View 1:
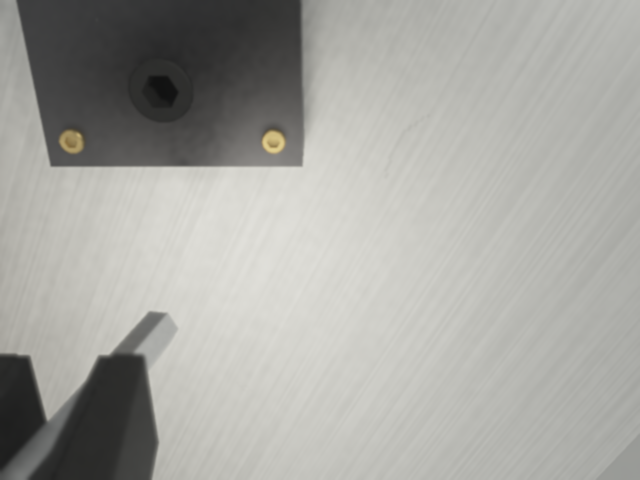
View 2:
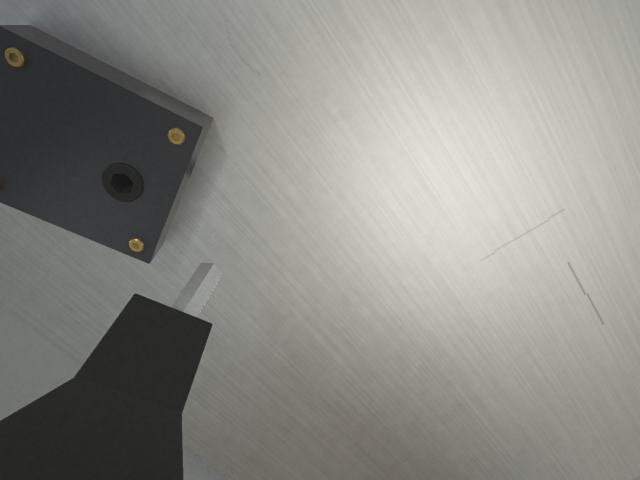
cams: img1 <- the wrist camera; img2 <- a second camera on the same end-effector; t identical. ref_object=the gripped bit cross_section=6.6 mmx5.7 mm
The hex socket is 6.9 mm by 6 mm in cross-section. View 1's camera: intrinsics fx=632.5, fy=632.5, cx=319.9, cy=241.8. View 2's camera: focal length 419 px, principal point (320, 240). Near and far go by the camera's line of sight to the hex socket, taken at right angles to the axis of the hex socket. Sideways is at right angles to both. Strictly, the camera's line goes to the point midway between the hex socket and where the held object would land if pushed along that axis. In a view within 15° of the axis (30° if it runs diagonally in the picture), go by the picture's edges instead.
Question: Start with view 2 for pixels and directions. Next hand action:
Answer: Swing the gripped bit's tail end 10° to the right and 6° toward the top of the picture, pivoting on its tip. Shift the gripped bit 30 mm to the left and 13 mm toward the top of the picture. Then slide it straight in.
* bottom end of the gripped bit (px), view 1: (161, 325)
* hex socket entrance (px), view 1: (160, 91)
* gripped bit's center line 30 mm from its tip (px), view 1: (64, 440)
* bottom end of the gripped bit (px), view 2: (210, 271)
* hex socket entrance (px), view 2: (121, 183)
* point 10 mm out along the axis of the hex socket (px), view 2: (106, 196)
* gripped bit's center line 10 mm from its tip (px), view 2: (193, 297)
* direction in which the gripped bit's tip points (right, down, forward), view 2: [0.17, -0.55, 0.82]
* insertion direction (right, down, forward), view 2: [0.00, -0.46, 0.89]
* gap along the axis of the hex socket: 27 mm
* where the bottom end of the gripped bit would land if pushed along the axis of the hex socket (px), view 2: (230, 225)
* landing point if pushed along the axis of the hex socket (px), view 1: (190, 251)
